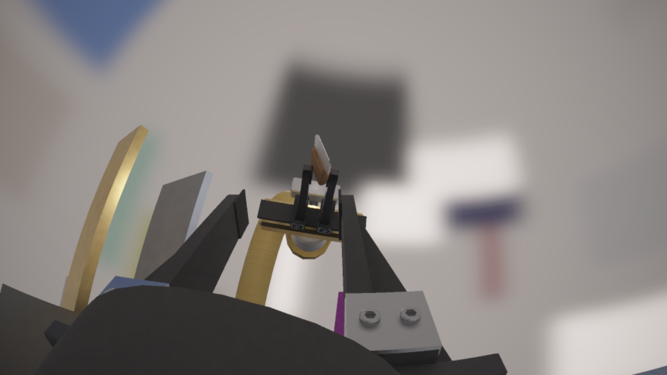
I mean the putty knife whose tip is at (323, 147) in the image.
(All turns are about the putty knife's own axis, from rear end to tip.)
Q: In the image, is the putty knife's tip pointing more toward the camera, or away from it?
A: toward

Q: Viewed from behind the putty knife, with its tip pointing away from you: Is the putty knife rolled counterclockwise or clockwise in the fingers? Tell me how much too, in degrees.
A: 32 deg clockwise

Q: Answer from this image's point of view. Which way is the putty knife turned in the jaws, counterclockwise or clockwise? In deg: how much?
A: 32 deg counterclockwise

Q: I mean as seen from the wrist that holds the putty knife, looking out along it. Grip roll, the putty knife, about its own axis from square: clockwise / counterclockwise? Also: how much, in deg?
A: 32 deg clockwise

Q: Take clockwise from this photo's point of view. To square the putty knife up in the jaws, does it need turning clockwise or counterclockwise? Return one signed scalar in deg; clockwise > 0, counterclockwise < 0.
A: 32
